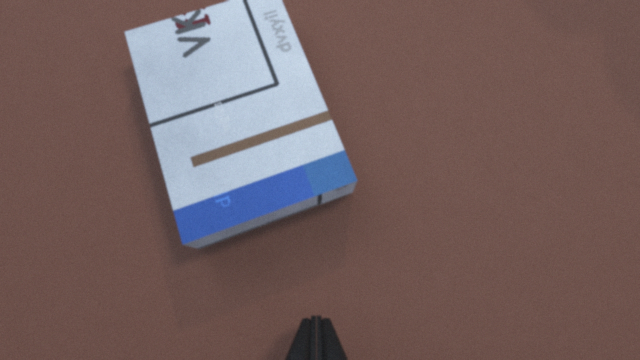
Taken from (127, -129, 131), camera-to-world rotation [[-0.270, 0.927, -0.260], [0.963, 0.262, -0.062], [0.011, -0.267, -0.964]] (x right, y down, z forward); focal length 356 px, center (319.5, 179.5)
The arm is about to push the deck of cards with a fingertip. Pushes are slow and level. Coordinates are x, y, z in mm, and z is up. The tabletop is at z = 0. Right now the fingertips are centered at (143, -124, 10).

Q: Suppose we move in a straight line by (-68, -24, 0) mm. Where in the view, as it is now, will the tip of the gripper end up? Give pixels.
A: (304, 123)

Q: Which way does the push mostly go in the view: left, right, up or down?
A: up

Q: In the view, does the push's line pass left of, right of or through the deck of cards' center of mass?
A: Right of it

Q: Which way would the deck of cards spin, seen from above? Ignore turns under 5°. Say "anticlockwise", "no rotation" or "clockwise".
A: anticlockwise
